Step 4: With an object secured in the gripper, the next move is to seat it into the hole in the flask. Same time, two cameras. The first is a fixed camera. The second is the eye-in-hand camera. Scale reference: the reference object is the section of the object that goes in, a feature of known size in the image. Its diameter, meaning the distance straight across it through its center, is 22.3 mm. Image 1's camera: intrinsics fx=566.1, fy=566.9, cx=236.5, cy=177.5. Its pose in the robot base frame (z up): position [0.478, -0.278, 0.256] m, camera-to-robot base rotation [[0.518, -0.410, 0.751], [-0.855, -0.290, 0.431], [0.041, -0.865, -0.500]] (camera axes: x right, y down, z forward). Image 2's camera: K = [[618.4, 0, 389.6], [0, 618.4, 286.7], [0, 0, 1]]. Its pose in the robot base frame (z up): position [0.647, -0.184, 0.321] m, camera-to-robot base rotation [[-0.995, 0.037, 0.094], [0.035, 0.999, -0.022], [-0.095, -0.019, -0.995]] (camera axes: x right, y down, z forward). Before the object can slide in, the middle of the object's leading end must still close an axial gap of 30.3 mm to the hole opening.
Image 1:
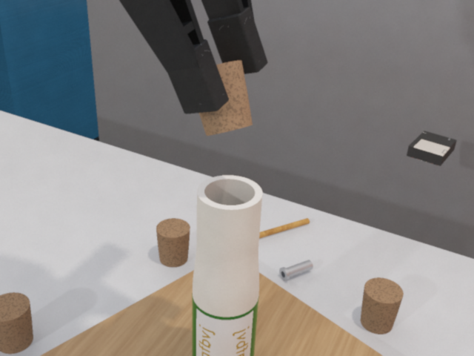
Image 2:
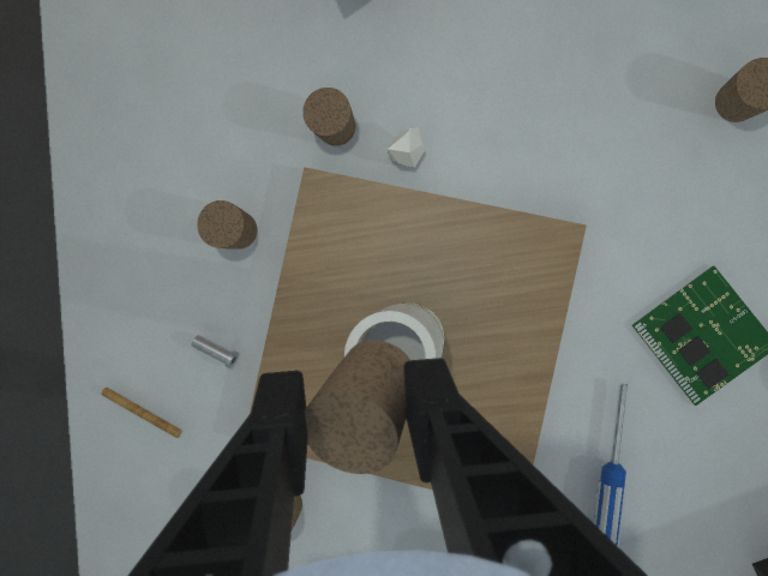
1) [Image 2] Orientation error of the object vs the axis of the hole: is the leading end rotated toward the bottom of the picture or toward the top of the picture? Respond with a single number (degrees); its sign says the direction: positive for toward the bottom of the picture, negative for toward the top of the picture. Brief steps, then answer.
Leading end at (379, 372)
20 mm back along its center line: (357, 416)
If it were straight, that would be at (370, 382)
The difference has a component of 35.6 px toward the bottom of the picture
At about 4.13 px/mm, that's 35.6 / 4.13 = 8.6 mm
Its rear end leans asin(8.6 / 20) = 25° that way, so its leading end points toward the top of the picture
Final answer: -25

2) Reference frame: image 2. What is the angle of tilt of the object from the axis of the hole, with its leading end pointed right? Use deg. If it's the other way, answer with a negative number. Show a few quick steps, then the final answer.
Leading end at (379, 372)
20 mm back along its center line: (357, 416)
If it were straight, that would be at (370, 382)
The difference has a component of 13.4 px left
At about 4.08 px/mm, that's 13.4 / 4.08 = 3.3 mm
Its rear end leans asin(3.3 / 20) = 9° that way, so its leading end points right
Final answer: +9

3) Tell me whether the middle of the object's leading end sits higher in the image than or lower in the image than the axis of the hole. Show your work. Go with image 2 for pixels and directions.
Leading end at (379, 372), hole at (389, 356)
Gap along the axis ≈ 30.3 mm
Pushed straight in, it lands at (390, 361)
Its miss has a component of 4.3 px toward the bottom of the picture
Scale that way ≈ 3.11 px/mm
Offset = 4.3 / 3.11 = 1.4 mm
Final answer: lower
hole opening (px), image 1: (229, 191)
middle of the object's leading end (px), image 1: (229, 130)
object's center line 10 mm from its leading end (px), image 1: (223, 107)
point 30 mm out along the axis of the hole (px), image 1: (232, 131)
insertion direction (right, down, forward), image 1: [-0.04, 0.86, 0.50]
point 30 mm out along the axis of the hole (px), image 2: (379, 367)
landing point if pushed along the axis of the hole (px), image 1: (227, 190)

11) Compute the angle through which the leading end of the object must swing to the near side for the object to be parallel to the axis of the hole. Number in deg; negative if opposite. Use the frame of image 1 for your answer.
-23
